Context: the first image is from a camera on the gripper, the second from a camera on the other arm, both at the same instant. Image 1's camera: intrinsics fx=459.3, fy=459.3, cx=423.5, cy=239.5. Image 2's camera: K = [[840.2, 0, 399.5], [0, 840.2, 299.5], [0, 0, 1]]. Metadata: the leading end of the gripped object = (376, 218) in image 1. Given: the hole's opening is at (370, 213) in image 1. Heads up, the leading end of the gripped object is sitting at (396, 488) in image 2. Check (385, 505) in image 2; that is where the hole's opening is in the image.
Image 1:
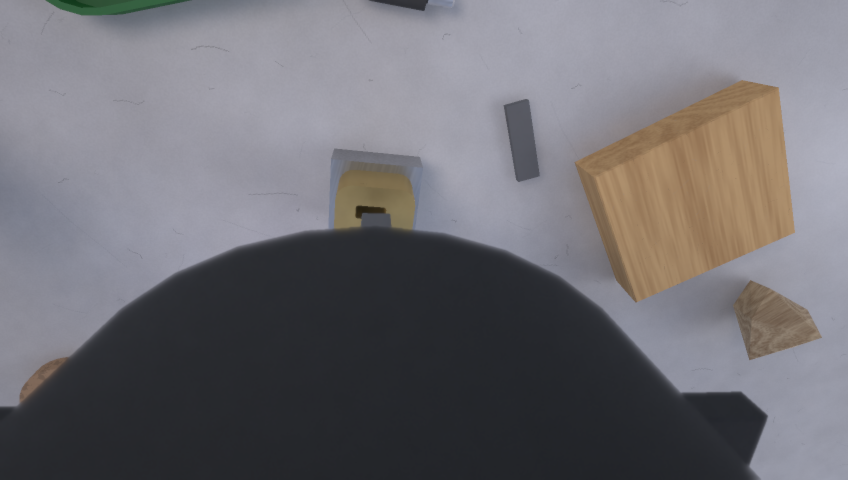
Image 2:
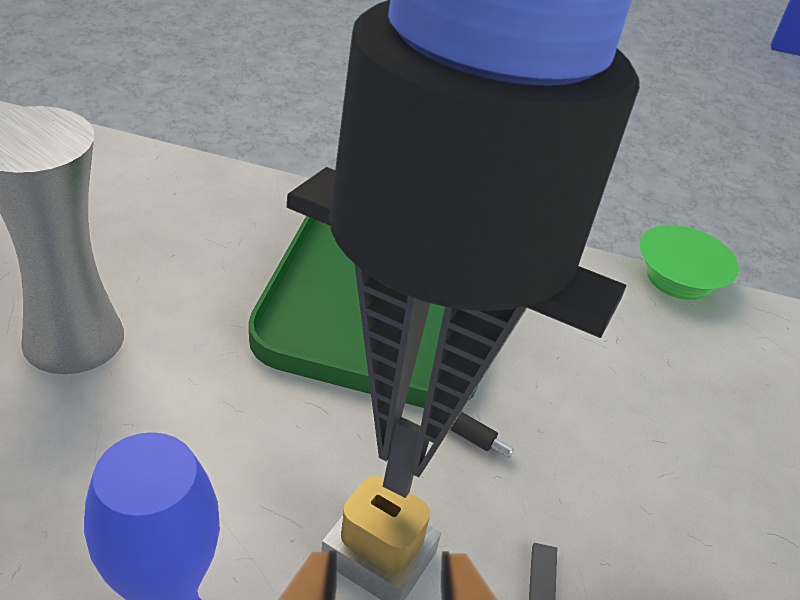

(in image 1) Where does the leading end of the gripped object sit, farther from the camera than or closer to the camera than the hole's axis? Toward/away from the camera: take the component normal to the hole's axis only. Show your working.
Image 1: tip at (376, 218), hole at (370, 213)
Image 2: tip at (396, 488), hole at (385, 505)
Let g be the gap along the axis, d the offset away from image 1's camera, and s the offset to the right in image 1
s ≈ 2.1 mm
In image 1 it looks 2.1 mm out along the axis: 0.4 g + 0.92 d - 0.01 s = 2.1
In image 2 it looks 7.1 mm out along the axis: 0.56 g - 0.78 d - 0.29 s = 7.1
Solving: g = 10.6 mm, d = -2.3 mm
Final answer: Closer
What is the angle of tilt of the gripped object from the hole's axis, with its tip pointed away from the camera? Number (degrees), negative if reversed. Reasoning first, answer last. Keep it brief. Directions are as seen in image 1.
If it were straight, the gripped object would be seen about 24° from end-on
It's seen about 18° from end-on
Its tail end leans 24 - 18 = 6° closer to the camera, so its tip points farther from the camera
Final answer: 6
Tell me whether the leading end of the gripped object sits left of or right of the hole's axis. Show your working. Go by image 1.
Tip at (376, 218), hole at (370, 213)
Gap along the axis ≈ 10.5 mm
Pushed straight in, it lands at (376, 207)
Its miss has a component of 5.4 px right
Scale that way ≈ 2.54 px/mm
Offset = 5.4 / 2.54 = 2.1 mm
Final answer: Right
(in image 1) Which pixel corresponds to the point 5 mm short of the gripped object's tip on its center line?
(376, 222)
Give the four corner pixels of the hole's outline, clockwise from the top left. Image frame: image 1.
(355, 205), (386, 207), (385, 220), (354, 218)
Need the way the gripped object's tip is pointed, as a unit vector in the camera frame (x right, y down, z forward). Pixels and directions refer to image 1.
[-0.09, -0.35, 0.93]
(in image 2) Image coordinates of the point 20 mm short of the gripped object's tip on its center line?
(403, 454)
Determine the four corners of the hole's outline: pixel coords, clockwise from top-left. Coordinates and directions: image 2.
(377, 493), (402, 508), (394, 518), (369, 503)
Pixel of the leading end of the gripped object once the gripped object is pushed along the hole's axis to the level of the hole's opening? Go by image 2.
(393, 504)
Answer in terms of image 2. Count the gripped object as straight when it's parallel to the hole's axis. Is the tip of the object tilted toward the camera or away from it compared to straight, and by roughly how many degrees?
Toward the camera, 6°
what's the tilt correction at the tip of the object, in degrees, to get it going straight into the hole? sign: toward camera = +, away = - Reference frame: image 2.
-6°
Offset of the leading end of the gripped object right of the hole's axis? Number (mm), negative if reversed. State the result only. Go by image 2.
2.8
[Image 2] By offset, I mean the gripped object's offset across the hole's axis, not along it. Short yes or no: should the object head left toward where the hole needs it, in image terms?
Yes
